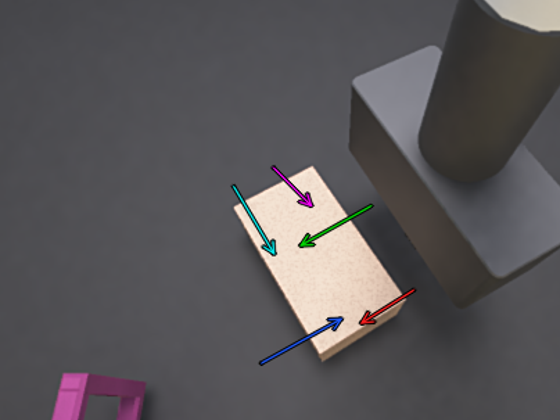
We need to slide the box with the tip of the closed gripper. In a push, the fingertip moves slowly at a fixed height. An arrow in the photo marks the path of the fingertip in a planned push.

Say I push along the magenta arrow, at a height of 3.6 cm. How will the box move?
It slides, and turns clockwise by about 10° (seen from above).
